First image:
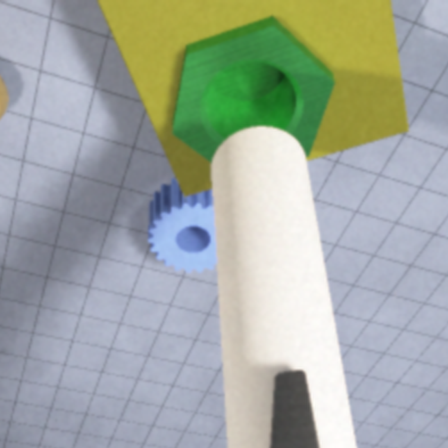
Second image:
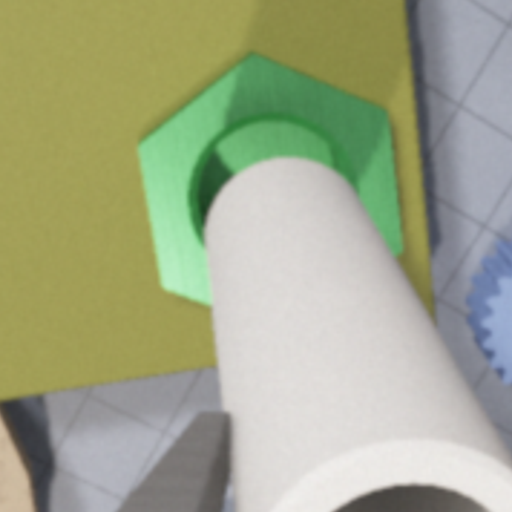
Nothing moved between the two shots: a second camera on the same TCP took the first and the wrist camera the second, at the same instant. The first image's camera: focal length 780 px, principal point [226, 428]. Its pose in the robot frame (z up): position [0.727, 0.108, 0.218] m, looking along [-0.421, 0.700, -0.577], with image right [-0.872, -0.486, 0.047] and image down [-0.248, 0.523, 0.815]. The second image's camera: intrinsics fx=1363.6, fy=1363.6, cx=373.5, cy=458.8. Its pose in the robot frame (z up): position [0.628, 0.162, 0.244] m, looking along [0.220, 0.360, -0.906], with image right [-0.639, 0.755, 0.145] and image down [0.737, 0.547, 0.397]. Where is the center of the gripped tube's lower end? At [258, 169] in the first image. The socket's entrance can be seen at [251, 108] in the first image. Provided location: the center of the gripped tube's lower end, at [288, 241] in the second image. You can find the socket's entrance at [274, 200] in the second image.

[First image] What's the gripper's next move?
It's lined up and straight, so guide it straight in.
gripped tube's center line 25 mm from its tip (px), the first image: [266, 237]
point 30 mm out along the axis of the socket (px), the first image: [259, 180]
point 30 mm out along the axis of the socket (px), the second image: [291, 249]
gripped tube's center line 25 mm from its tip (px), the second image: [305, 291]
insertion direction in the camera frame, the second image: [-0.15, -0.40, 0.91]
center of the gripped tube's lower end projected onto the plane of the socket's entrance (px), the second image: [274, 200]
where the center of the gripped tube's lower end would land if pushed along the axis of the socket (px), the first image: [251, 108]
